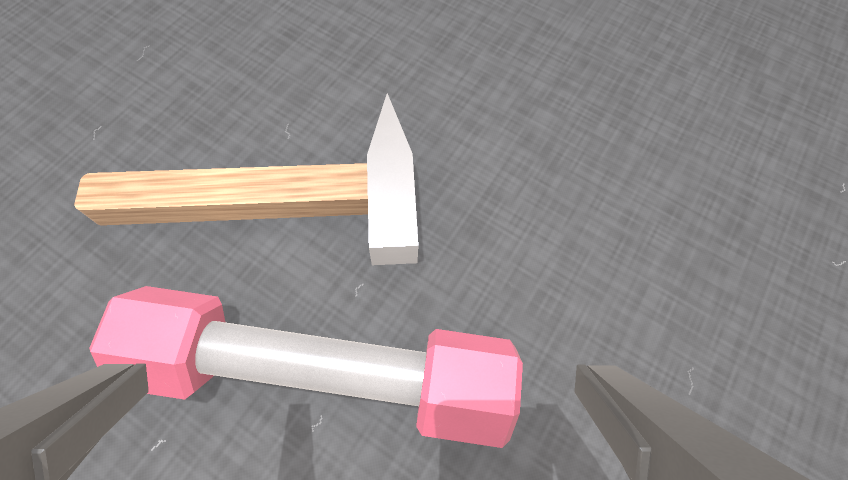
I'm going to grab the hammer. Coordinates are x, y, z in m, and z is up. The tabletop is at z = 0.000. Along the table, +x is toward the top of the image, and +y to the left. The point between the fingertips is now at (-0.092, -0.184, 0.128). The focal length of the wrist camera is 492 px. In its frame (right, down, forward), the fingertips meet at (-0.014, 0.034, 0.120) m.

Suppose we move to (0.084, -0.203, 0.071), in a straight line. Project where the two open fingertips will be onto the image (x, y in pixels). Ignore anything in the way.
(322, 25) and (533, 30)

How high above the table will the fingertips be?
0.071 m

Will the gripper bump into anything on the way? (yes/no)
no

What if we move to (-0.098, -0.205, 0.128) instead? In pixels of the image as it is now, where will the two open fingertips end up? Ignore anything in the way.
(232, 404) and (662, 404)

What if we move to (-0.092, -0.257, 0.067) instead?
(435, 403) and (718, 403)

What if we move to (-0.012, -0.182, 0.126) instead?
(201, 112) and (536, 119)

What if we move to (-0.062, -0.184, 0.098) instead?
(213, 296) and (534, 298)

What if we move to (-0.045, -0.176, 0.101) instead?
(194, 242) and (508, 245)

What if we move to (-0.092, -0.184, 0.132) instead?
(139, 374) and (580, 375)

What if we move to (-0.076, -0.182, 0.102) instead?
(195, 334) and (537, 336)

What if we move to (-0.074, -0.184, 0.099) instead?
(206, 330) and (539, 332)
